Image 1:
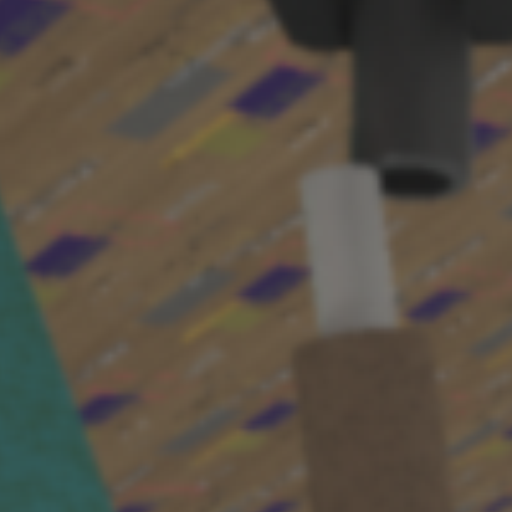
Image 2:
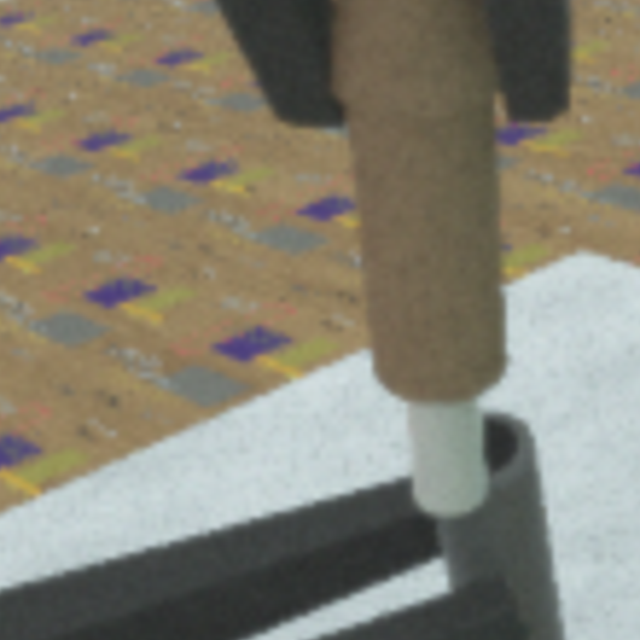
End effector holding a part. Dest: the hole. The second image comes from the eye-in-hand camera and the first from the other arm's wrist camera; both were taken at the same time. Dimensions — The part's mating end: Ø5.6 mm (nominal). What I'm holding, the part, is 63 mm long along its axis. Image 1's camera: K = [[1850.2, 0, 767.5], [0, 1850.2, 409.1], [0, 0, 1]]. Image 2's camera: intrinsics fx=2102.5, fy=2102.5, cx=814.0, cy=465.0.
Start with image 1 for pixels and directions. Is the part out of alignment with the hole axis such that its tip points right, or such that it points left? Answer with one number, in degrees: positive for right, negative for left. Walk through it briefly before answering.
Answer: Tip at [338, 176]
20 mm back along its center line: [374, 442]
If it were straight, that would be at [333, 441]
The difference has a component of 40.4 px right
At about 14.35 px/mm, that's 40.4 / 14.35 = 2.8 mm
Its rear end leans asin(2.8 / 20) = 8° that way, so its tip points left
So: -8
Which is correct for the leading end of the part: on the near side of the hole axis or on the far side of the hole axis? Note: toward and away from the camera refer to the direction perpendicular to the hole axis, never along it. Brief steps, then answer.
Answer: Image 1: tip at [338, 176], hole at [411, 182]
Image 2: tip at [450, 493], hole at [478, 446]
Let g be the gap along the axis, d the offset away from image 1's camera, and s the offset to the right in image 1
s ≈ -5.3 mm
In image 1 it looks -0.3 mm out along the axis: 0.93 g + 0.36 d + 0.01 s = -0.3
In image 2 it looks -2.8 mm across the axis (right is positive): 0.99 d + 0.14 s = -2.8
Solving: g = 0.5 mm, d = -2.1 mm
So: Near side
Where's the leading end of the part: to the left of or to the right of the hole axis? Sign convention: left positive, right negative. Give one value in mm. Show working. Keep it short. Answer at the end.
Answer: Tip at [338, 176], hole at [411, 182]
Gap along the axis ≈ 0.6 mm
Pushed straight in, it lands at [338, 169]
Its miss has a component of 72.3 px left
Scale that way ≈ 13.74 px/mm
Offset = 72.3 / 13.74 = 5.3 mm
So: 5.3
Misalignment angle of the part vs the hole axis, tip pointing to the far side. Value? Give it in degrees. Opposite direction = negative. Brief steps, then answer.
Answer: If it were straight, the part would be seen about 69° from end-on
It's seen about 73° from end-on
Its rear end leans 73 - 69 = 4° to the far side, so its tip points to the near side
So: -4
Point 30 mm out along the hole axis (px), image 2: [425, 157]
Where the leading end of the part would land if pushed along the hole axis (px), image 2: [451, 498]
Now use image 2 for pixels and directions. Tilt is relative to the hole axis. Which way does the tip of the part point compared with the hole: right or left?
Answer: Left
